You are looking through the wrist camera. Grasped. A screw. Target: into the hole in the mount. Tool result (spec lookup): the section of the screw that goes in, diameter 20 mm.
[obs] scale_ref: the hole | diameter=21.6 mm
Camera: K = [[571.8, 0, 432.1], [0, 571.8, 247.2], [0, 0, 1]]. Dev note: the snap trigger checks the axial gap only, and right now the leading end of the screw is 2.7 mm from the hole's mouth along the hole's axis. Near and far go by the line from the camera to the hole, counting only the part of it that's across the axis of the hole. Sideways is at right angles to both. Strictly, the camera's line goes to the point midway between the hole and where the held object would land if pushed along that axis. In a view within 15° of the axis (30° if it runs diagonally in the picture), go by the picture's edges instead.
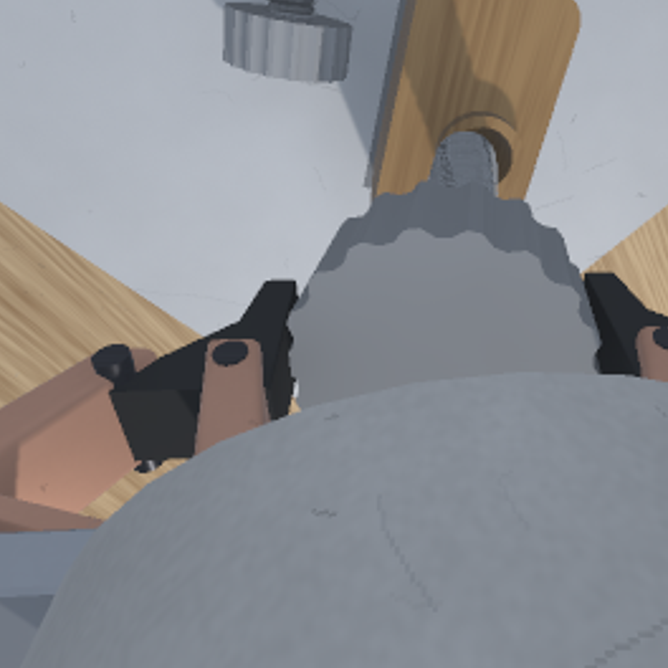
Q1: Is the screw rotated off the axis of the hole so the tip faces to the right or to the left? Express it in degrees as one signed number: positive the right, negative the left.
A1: +8
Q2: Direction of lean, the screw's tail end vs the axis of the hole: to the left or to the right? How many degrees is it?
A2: 8 degrees left
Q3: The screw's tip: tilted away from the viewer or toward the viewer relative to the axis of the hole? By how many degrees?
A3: 4 degrees away
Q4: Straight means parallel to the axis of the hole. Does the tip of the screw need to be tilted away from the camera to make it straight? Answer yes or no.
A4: no
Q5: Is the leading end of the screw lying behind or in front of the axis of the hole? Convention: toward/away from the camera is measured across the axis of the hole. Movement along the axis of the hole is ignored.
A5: in front
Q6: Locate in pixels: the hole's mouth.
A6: (480, 159)
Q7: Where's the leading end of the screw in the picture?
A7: (465, 160)
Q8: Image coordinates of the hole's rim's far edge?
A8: (491, 187)
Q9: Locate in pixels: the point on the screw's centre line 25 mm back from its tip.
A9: (462, 186)
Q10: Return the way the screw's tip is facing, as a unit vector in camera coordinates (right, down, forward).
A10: [0.09, -0.43, 0.90]
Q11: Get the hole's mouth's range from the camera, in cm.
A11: 19.0 cm
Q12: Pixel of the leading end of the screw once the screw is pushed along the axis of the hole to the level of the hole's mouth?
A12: (464, 157)
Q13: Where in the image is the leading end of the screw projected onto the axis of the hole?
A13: (481, 162)
